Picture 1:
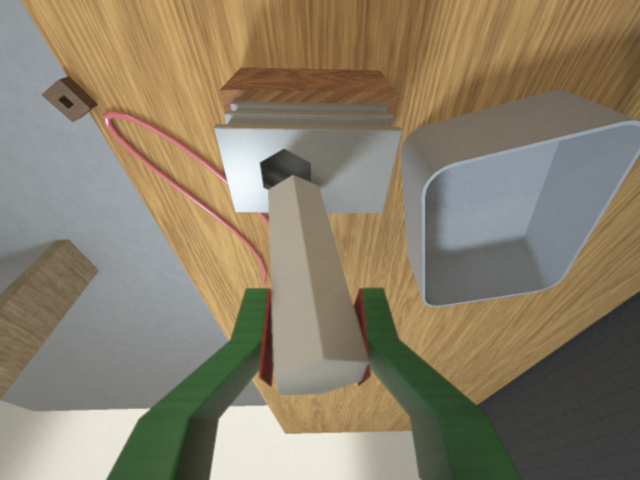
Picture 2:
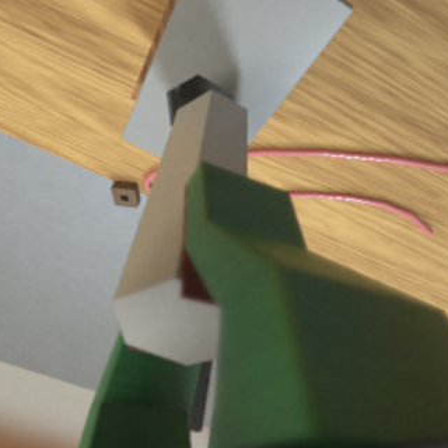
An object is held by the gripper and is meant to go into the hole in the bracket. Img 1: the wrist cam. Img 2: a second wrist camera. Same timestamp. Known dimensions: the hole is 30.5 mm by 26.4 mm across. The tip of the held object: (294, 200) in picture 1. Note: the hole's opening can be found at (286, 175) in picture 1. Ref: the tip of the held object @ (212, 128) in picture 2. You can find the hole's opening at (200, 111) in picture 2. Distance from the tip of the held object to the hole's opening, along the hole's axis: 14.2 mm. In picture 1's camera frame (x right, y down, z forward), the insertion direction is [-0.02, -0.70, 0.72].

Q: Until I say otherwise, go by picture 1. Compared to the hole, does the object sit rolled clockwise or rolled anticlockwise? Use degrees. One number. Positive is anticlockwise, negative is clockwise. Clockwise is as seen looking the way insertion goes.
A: 0
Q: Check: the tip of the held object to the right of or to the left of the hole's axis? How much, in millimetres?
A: 5.8 mm right
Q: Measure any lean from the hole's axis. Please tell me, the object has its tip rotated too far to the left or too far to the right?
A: Too far to the left.
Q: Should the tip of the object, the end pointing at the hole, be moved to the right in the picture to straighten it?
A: Yes
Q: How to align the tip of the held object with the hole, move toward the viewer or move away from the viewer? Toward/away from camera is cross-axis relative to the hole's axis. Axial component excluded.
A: Toward
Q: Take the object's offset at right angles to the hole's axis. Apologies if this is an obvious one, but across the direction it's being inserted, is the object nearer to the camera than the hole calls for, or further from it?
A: further
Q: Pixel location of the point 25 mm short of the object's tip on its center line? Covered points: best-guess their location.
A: (299, 233)
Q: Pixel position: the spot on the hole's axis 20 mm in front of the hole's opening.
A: (282, 197)
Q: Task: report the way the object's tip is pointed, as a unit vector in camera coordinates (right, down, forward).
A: [-0.16, -0.70, 0.70]
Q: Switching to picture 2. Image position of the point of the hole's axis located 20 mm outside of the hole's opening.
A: (190, 140)
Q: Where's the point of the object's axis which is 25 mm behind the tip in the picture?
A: (207, 164)
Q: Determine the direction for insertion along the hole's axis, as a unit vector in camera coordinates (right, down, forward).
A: [0.18, -0.73, 0.65]
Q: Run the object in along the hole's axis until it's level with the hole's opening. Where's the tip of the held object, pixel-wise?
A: (218, 108)
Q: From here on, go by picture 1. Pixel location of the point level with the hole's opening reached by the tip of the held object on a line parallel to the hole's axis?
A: (296, 185)
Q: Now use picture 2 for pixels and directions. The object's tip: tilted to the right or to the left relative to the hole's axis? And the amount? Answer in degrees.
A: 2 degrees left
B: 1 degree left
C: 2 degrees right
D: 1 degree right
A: A
